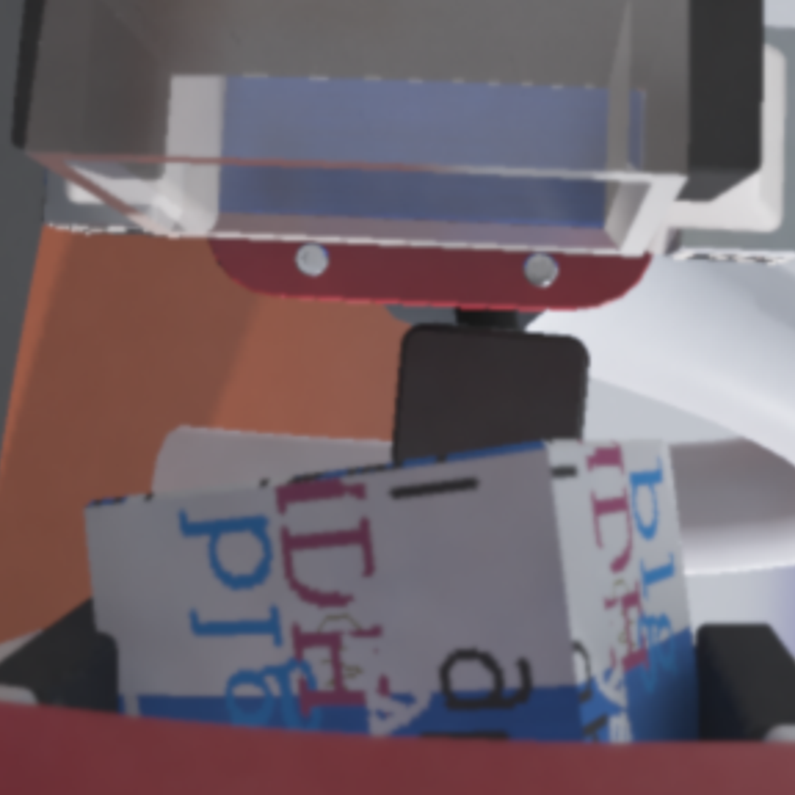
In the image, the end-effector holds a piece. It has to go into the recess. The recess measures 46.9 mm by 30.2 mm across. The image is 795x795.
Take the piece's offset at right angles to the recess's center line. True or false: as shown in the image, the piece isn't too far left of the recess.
True
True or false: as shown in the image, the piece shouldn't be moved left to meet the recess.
False
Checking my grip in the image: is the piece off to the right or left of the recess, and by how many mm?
Right, 2.1 mm
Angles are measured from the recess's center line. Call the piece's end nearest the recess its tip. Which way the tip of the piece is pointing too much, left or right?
It points too much to the left.
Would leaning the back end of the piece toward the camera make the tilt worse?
Yes
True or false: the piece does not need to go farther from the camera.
False
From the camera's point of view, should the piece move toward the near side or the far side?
Toward the far side.
